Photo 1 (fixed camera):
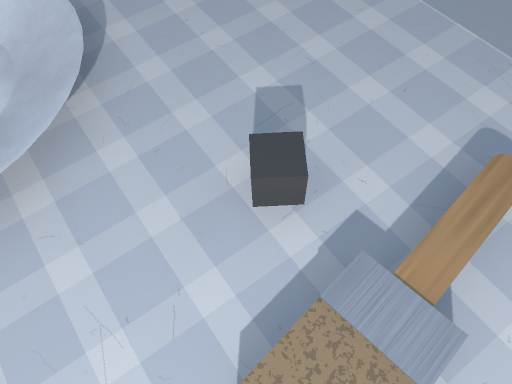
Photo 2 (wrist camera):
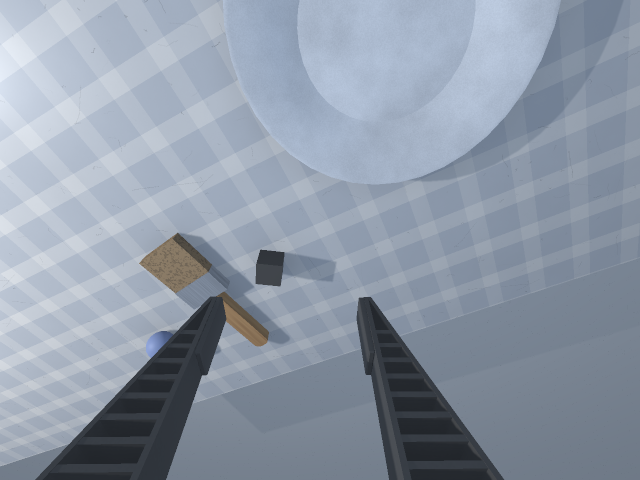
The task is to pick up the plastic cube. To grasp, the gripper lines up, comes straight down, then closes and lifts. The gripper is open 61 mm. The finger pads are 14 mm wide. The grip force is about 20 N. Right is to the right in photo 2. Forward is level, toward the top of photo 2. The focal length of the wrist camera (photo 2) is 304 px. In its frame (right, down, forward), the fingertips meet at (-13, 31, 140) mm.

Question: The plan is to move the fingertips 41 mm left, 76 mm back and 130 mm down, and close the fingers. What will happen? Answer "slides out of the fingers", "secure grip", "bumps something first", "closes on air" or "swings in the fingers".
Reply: secure grip

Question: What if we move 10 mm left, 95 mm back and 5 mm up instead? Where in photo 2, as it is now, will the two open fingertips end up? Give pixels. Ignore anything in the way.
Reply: (230, 432) and (331, 432)

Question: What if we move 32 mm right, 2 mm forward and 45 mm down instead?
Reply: (298, 250) and (402, 250)

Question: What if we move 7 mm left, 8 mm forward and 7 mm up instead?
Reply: (200, 305) and (343, 305)

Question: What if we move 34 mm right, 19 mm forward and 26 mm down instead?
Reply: (299, 242) and (419, 243)

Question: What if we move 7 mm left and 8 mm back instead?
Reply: (212, 320) and (341, 320)

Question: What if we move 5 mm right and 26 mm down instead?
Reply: (246, 274) and (360, 274)

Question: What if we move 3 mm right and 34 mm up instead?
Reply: (208, 372) and (375, 372)

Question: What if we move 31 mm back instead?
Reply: (234, 353) and (353, 352)
